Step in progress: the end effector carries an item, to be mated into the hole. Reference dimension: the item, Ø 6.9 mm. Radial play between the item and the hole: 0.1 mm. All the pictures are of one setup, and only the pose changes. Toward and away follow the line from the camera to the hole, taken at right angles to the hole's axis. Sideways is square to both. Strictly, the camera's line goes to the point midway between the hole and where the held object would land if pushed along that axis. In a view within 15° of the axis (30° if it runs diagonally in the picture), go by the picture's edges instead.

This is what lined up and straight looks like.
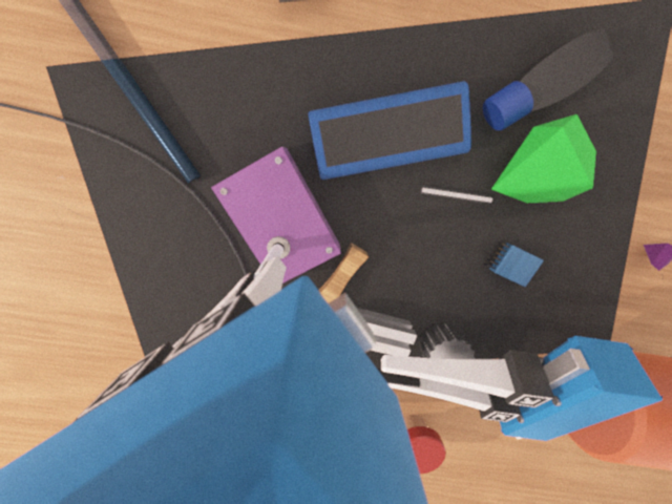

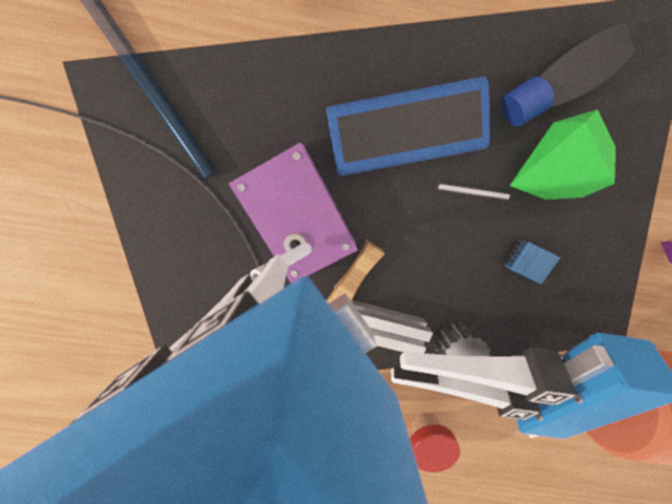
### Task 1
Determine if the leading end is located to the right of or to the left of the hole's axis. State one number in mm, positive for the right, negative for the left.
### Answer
+7

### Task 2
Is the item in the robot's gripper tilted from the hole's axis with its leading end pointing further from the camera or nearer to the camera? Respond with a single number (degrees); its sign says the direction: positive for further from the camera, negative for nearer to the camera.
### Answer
-11

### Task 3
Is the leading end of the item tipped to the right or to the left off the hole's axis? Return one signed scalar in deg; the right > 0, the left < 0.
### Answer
+24
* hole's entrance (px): (295, 245)
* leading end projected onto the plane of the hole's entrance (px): (307, 245)
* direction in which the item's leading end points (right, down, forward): [0.42, -0.29, 0.86]
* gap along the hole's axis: 6 mm

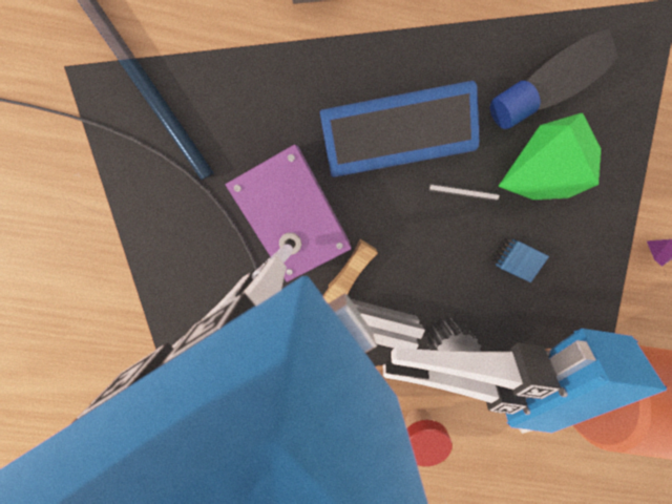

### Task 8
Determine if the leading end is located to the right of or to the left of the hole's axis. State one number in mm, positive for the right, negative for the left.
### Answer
0

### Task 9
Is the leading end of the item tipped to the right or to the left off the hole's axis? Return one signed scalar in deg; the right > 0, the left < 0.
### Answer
+8
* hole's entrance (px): (290, 244)
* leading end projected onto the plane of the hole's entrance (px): (289, 246)
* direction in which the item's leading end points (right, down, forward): [0.13, -0.28, 0.95]
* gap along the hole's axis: 8 mm

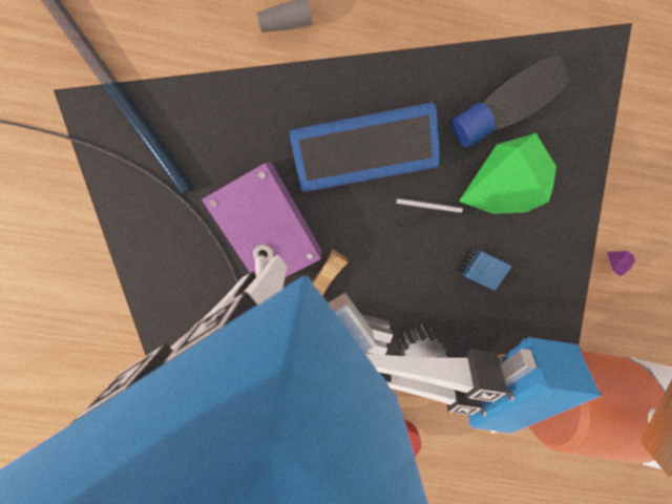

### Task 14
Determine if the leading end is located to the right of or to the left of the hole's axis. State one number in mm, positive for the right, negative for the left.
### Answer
+4

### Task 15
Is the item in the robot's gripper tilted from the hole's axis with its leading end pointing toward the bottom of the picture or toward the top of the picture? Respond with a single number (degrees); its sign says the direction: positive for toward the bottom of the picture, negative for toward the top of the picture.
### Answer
+10

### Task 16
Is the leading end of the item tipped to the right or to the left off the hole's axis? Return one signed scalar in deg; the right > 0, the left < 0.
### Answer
-15
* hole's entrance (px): (263, 254)
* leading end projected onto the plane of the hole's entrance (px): (268, 251)
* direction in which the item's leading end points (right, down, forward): [-0.26, -0.12, 0.96]
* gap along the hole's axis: 21 mm

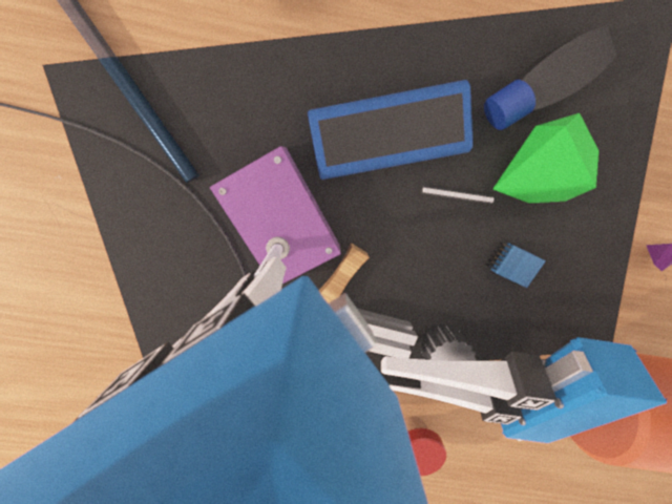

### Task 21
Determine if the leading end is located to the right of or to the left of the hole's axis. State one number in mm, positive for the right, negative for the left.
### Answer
0

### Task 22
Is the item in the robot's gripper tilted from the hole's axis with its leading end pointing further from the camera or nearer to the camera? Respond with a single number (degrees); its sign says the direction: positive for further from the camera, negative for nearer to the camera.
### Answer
0

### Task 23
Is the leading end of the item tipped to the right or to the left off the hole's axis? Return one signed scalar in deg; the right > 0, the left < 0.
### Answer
0
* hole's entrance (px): (277, 248)
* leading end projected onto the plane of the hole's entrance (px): (277, 248)
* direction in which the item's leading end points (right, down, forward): [-0.03, -0.30, 0.95]
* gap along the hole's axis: 1 mm

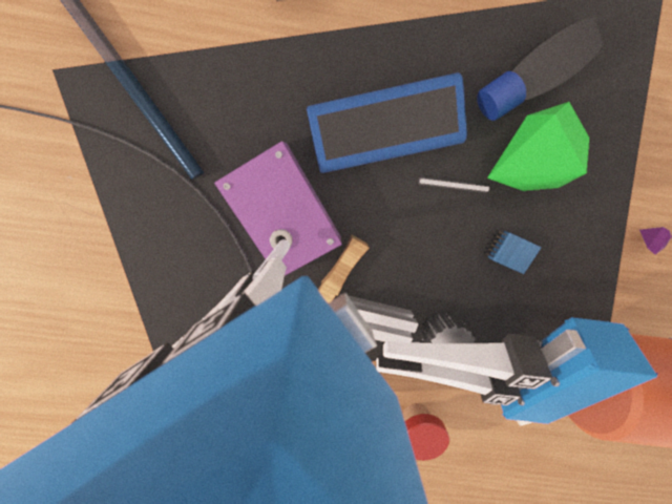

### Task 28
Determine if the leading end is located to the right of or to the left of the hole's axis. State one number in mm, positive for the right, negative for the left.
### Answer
+3

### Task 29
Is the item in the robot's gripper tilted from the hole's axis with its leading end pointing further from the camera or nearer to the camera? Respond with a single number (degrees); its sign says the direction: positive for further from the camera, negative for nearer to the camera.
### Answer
-6

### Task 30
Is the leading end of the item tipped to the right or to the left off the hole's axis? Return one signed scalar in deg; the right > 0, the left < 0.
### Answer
+3
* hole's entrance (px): (280, 240)
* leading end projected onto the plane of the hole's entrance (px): (286, 241)
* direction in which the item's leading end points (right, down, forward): [0.08, -0.36, 0.93]
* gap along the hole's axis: 9 mm

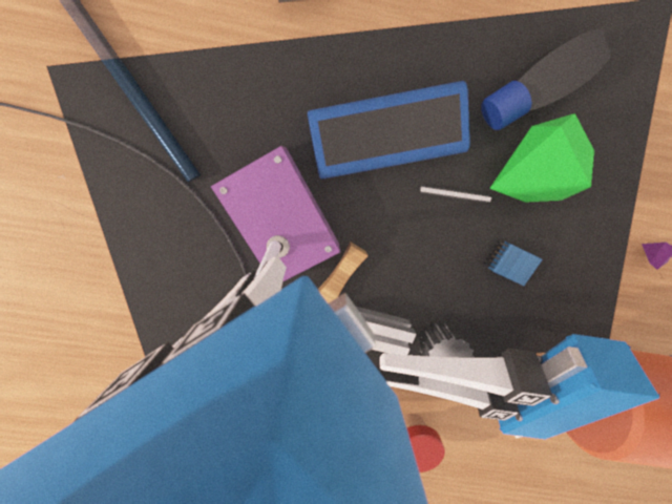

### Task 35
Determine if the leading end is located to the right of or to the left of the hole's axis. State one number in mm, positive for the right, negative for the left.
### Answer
-2

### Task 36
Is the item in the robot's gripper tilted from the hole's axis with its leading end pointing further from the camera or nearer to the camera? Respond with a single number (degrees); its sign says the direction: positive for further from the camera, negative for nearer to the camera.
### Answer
-2

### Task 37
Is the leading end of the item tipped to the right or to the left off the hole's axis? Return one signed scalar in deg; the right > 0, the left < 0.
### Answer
-4
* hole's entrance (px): (277, 247)
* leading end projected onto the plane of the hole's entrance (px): (276, 244)
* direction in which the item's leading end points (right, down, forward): [-0.06, -0.35, 0.94]
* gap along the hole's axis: 4 mm

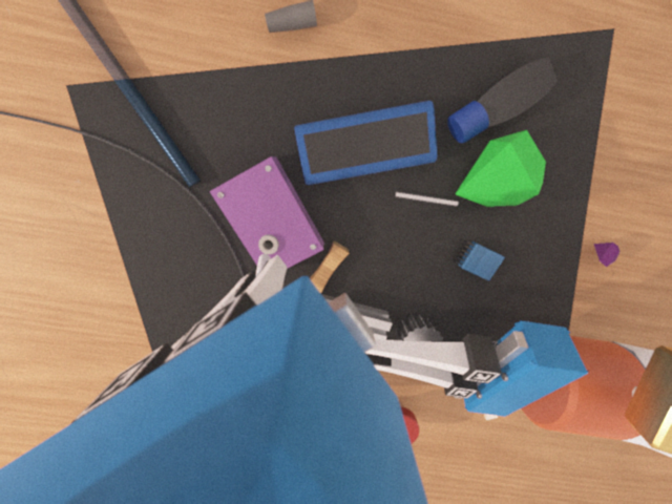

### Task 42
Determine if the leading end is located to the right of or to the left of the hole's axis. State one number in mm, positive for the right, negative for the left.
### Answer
+4

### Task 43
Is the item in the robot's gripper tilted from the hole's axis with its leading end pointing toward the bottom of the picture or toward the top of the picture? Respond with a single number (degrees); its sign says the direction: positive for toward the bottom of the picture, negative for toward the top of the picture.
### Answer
+8

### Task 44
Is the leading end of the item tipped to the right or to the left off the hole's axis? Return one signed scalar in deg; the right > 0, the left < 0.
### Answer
-11
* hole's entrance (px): (268, 245)
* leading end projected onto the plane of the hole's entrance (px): (273, 245)
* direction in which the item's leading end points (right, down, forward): [-0.21, -0.15, 0.97]
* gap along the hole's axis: 30 mm
